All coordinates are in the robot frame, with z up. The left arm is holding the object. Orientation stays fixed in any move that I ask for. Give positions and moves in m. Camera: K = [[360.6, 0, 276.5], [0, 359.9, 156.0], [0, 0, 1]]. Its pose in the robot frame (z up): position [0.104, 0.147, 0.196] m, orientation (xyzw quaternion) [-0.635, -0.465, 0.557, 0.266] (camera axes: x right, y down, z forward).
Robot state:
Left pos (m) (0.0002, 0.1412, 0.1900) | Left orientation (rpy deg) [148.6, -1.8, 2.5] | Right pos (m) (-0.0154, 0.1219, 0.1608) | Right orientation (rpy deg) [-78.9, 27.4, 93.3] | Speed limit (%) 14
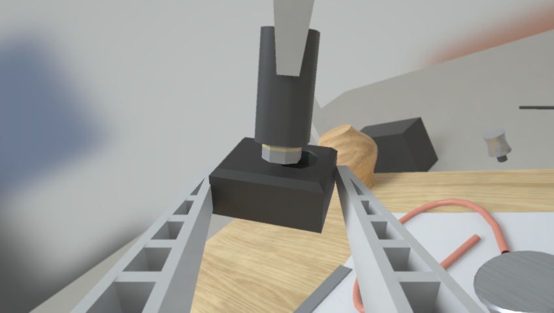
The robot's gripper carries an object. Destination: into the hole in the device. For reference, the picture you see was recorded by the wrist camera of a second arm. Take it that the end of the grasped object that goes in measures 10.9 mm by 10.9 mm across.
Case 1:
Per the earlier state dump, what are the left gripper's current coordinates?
(0.0002, 0.1412, 0.1900)

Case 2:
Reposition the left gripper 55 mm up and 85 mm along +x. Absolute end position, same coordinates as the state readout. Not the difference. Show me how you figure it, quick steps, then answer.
Now at (0.0002, 0.1412, 0.1900)
Move by (0.0850, 0.0000, 0.0550)
x: 0.0002 + 0.0850 = 0.0852
y: 0.1412 + 0.0000 = 0.1412
z: 0.1900 + 0.0550 = 0.2450
Answer: (0.0852, 0.1412, 0.2450)
